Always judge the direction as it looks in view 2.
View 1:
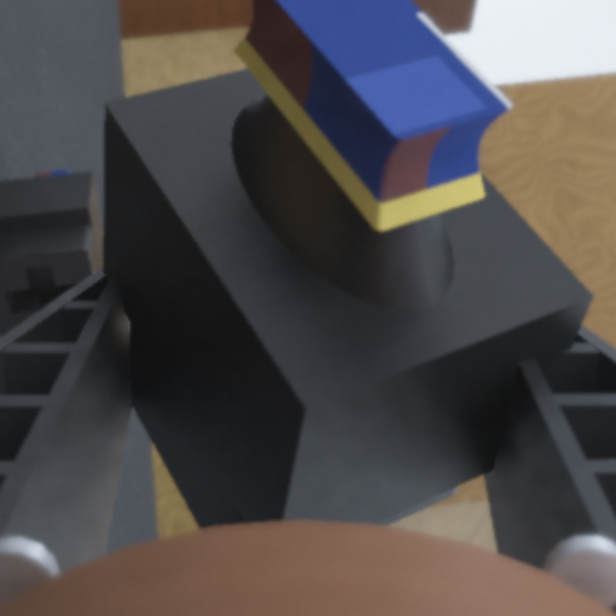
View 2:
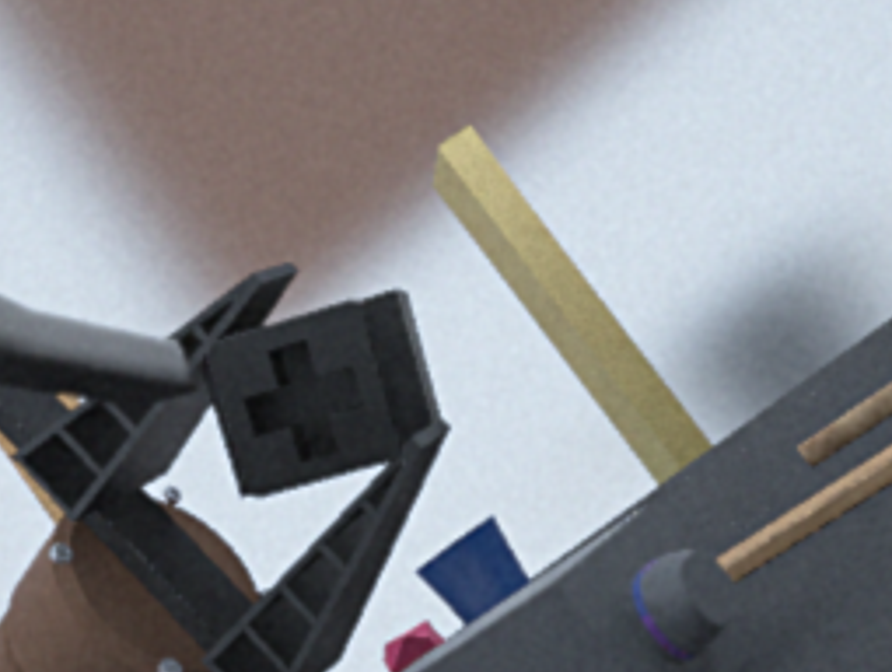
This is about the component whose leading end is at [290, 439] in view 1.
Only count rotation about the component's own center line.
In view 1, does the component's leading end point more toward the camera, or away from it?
away
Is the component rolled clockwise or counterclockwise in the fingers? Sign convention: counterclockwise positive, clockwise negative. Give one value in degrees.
-29
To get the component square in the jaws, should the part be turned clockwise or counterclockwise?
counterclockwise
